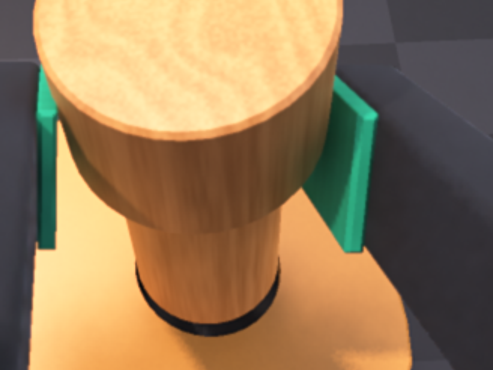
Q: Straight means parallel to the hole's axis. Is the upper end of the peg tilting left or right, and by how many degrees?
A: Left, 6 degrees

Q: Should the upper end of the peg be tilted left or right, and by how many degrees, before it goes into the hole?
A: Right, 6 degrees
